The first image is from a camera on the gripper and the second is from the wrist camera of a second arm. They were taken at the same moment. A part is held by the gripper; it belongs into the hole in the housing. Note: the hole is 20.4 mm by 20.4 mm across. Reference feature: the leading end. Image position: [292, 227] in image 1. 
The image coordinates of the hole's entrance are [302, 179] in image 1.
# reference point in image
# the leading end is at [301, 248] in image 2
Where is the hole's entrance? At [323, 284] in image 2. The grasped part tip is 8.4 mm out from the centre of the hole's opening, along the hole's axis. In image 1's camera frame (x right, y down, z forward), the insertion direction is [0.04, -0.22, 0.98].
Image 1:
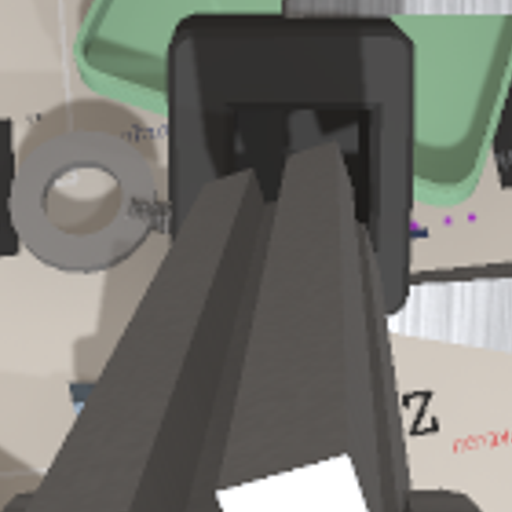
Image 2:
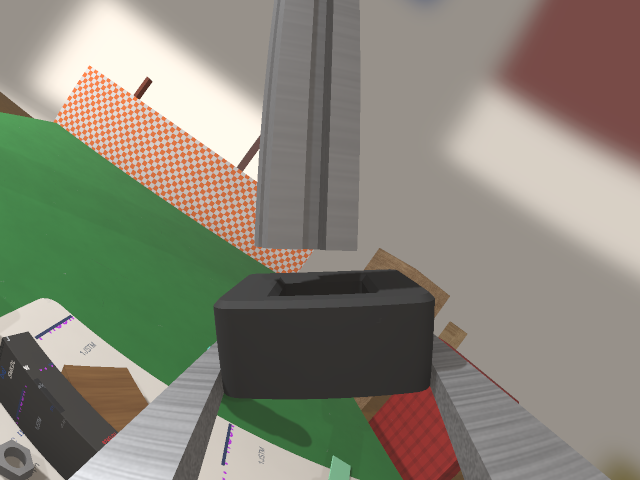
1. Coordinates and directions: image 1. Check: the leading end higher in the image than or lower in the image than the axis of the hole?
Lower
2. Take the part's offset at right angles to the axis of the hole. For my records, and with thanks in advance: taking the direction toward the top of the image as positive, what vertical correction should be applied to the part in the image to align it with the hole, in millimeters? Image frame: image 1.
+5.1 mm
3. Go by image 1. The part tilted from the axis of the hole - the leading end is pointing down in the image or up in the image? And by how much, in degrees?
Down, 4 degrees
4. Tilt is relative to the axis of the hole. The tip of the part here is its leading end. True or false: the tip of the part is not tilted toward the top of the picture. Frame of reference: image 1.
True
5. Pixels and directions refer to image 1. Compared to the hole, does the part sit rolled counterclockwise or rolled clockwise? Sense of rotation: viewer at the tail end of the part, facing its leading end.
Counterclockwise
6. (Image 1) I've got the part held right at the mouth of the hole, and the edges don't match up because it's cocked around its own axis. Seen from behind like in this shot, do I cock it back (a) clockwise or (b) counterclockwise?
a
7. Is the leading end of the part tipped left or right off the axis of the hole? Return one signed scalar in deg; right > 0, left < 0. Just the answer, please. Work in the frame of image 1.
+4
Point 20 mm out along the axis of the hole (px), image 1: [310, 215]
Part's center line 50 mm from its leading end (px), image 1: [278, 327]
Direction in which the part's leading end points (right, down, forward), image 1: [0.11, -0.15, 0.98]
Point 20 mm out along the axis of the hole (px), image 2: [320, 198]
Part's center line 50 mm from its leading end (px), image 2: [310, 59]
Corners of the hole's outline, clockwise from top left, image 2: [285, 277], [361, 275], [372, 291], [275, 294]
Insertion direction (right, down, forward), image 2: [0.03, 1.00, 0.06]
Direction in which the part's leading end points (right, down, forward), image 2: [-0.04, 1.00, -0.01]
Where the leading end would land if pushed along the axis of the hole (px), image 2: [302, 283]
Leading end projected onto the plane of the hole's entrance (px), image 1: [290, 211]
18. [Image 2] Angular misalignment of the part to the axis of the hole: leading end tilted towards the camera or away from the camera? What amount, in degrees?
Towards, 4 degrees
